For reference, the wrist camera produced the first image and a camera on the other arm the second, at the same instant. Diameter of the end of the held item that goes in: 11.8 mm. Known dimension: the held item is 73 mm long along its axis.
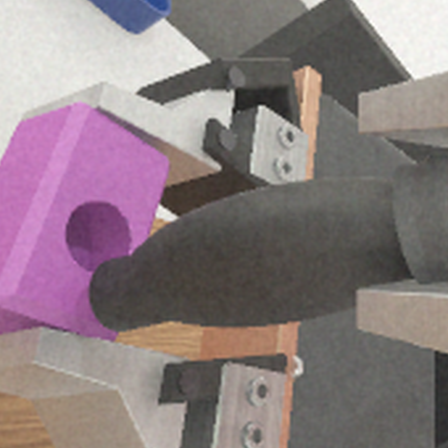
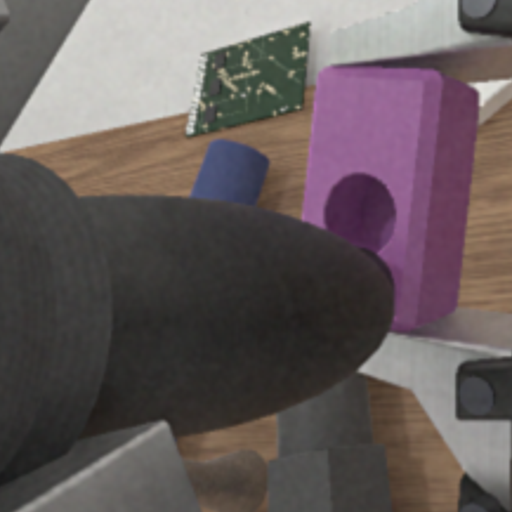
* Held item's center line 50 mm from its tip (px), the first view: [410, 227]
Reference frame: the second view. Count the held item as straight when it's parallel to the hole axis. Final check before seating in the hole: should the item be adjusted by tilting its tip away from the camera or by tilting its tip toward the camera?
It should be adjusted by tilting its tip 10.3° toward the camera.
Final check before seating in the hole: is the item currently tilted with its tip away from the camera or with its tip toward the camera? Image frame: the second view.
It is tilted with its tip 10.3° away from the camera.
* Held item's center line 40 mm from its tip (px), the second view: [126, 311]
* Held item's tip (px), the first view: [115, 295]
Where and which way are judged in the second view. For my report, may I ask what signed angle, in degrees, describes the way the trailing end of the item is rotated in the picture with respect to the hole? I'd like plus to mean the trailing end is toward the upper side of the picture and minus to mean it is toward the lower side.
+4.9°
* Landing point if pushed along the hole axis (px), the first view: [98, 298]
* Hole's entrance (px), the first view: [100, 236]
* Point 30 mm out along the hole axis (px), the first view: [243, 204]
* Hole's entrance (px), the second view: [358, 215]
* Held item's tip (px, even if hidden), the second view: [355, 291]
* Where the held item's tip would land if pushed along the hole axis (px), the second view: [370, 287]
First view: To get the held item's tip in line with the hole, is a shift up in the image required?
Yes
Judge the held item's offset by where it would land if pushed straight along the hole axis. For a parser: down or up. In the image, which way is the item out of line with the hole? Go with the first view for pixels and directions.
down
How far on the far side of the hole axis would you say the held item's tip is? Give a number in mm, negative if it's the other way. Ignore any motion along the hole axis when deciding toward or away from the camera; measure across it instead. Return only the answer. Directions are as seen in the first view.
-2.5
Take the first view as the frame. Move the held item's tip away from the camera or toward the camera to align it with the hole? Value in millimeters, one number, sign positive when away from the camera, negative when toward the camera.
2.5
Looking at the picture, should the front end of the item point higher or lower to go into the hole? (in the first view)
higher
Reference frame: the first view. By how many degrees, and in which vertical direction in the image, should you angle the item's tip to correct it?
1.9° up
